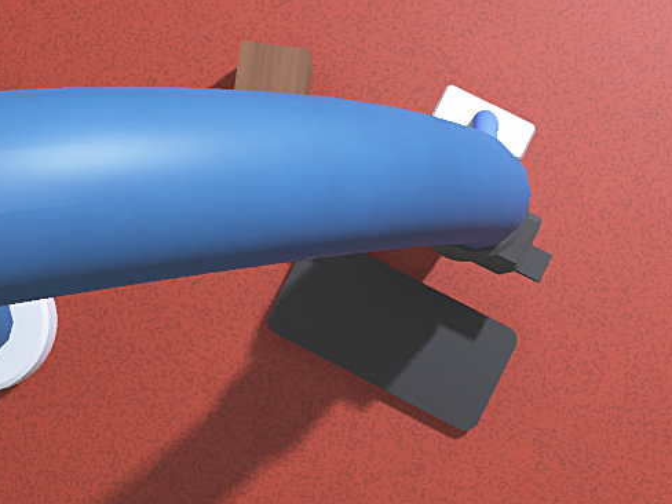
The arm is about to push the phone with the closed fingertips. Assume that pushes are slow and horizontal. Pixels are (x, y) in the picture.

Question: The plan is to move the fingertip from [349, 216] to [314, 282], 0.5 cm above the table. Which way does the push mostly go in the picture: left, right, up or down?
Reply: down

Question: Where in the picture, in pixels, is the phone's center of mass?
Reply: [391, 330]

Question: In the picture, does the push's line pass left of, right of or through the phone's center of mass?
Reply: Left of it

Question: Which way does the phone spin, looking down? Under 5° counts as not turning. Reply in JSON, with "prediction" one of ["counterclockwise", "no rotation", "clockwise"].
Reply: {"prediction": "counterclockwise"}
